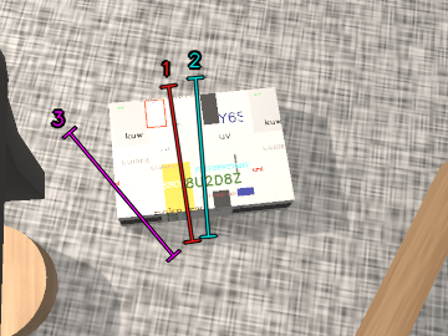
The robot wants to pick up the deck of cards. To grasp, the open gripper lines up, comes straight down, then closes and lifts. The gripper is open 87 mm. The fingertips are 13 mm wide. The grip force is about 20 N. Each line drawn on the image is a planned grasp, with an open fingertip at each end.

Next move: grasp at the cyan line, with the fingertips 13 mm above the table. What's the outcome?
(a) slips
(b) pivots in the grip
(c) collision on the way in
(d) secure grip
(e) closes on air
d
